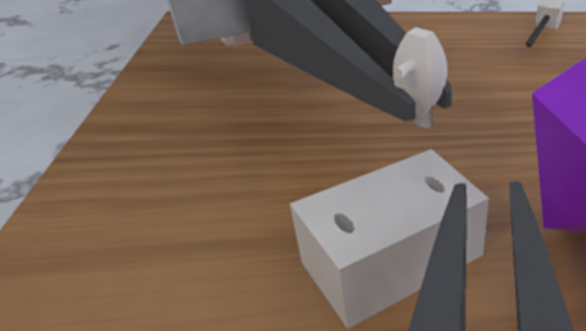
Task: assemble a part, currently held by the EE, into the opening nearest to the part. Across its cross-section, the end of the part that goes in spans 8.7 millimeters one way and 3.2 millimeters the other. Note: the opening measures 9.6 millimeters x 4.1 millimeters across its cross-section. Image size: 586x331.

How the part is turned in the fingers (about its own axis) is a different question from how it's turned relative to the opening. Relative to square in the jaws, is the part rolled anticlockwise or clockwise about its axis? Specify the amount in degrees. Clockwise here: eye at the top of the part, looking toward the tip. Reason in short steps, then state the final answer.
Across its tip, its midline runs from [409, 119] to [431, 127]
Square in the fingers, that would run from [413, 117] to [427, 129]
So it's rolled about 25° anticlockwise
Answer: anticlockwise, 25°
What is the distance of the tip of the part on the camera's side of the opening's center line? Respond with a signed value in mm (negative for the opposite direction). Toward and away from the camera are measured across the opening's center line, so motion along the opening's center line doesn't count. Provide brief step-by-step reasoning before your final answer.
Tip at [420, 123], opening at [434, 184]
Gap along the axis ≈ 17.1 mm
Pushed straight in, it lands at [420, 167]
Its miss has a component of 16.7 px further from the camera
Scale that way ≈ 1.92 px/mm
Offset = 16.7 / 1.92 = 8.7 mm
Answer: -8.7
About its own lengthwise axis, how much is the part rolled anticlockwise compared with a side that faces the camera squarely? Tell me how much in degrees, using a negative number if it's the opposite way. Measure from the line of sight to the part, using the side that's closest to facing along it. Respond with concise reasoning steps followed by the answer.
Across its tip, its midline runs from [409, 119] to [431, 127]
Square to the camera, that would run from [407, 123] to [433, 123]
So it's rolled about 31° clockwise
Answer: -31
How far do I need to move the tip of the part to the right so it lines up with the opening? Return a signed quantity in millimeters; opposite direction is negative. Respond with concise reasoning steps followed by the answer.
Tip at [420, 123], opening at [434, 184]
Gap along the axis ≈ 17.1 mm
Pushed straight in, it lands at [420, 167]
Its miss has a component of 13.9 px to the left
Scale that way ≈ 3.11 px/mm
Offset = 13.9 / 3.11 = 4.5 mm
Answer: 4.5
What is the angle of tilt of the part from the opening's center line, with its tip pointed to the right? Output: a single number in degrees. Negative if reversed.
0
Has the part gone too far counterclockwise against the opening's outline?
Yes
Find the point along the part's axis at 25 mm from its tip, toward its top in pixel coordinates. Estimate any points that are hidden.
[420, 47]
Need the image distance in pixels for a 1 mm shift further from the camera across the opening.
2.0
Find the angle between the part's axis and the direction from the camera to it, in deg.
57°
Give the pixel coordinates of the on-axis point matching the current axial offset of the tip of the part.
[435, 139]
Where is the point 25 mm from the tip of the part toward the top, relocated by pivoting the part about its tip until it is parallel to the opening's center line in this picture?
[420, 47]
